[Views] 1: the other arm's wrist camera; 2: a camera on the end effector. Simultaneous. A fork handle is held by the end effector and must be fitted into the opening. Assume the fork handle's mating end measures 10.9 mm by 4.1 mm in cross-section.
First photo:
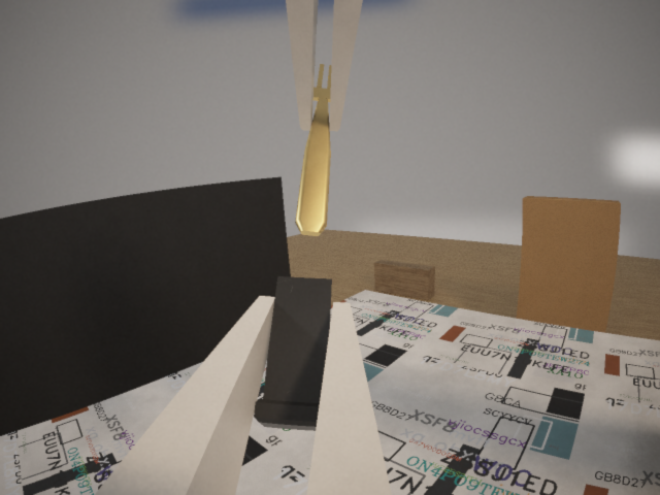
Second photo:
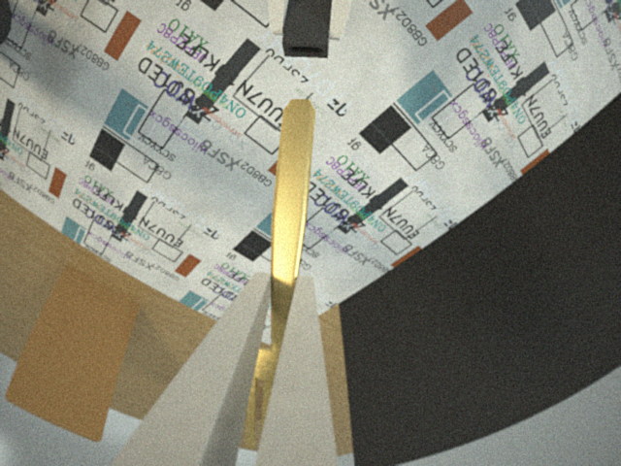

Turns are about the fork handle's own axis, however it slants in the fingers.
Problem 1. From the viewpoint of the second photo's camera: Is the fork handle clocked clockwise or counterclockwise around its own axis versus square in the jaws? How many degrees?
counterclockwise, 7 deg
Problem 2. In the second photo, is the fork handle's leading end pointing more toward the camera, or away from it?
away
